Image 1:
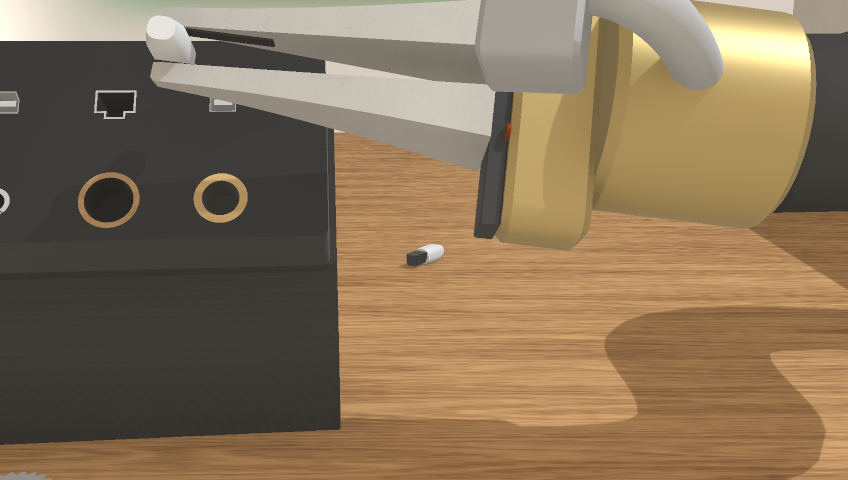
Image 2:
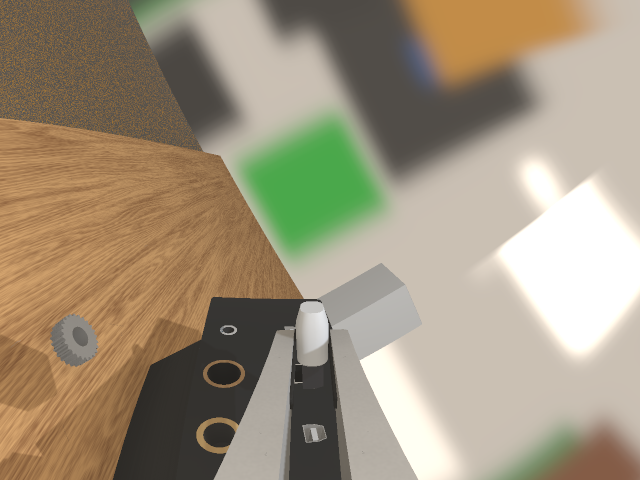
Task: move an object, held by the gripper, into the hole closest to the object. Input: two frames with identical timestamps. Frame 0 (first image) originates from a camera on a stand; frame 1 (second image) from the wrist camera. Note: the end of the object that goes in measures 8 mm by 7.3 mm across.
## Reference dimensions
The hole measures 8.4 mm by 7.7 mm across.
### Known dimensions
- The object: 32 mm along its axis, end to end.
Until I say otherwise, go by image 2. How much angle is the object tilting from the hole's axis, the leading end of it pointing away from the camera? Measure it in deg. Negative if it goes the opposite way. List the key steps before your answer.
If it were straight, the object would be seen about 47° from end-on
It's seen about 48° from end-on
Its tail end leans 48 - 47 = 1° further from the camera, so its leading end points nearer to the camera
Final answer: -1
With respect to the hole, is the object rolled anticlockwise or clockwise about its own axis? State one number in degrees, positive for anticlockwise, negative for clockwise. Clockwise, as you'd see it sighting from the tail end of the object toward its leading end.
-9
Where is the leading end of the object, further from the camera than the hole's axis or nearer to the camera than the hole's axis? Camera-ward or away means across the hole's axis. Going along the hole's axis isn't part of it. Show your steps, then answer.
Image 2: leading end at (313, 382), hole at (314, 432)
Image 1: leading end at (185, 74), hole at (223, 100)
Let g be the gap along the axis, d the offset away from image 2's camera, and s the offset to the right in image 2
s ≈ -3.3 mm
In image 2 it looks 18.9 mm out along the axis: 0.61 g + 0.79 d + 0.02 s = 18.9
In image 1 it looks -9.3 mm across the axis (right is positive): -0.86 d + 0.51 s = -9.3
Solving: g = 19.6 mm, d = 8.9 mm
Final answer: further
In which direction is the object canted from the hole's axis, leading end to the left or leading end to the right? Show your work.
Leading end at (313, 382)
30 mm back along its center line: (311, 312)
If it were straight, that would be at (321, 313)
The difference has a component of 9.9 px to the left
At about 3.13 px/mm, that's 9.9 / 3.13 = 3.2 mm
Its tail end leans asin(3.2 / 30) = 6° that way, so its leading end points to the right
Final answer: right
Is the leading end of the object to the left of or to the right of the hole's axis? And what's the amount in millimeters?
left, 3.3 mm
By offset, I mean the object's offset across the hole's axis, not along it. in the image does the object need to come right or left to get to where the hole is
right
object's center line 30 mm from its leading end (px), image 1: (162, 30)
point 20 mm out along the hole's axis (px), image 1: (214, 71)
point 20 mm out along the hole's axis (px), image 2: (320, 399)
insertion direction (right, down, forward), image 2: [-0.10, 0.95, 0.29]
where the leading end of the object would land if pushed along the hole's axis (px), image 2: (308, 415)
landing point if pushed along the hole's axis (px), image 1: (195, 103)
